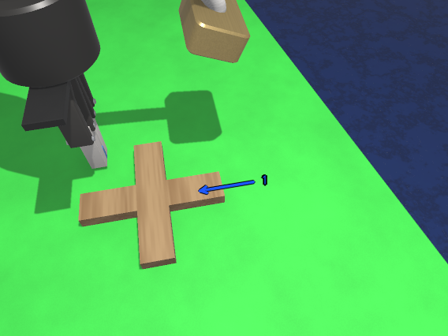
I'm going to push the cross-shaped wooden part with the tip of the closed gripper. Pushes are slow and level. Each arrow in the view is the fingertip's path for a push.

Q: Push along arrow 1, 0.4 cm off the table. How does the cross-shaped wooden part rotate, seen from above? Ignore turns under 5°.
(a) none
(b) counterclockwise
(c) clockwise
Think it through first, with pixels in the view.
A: The push goes from [253, 181] to [200, 190].
In the view, it goes mostly left.
The center of mass is at [152, 198].
The push's line passes through the center of mass.
Pushing left, through the center of mass, slides it with almost no turn.
Answer: a
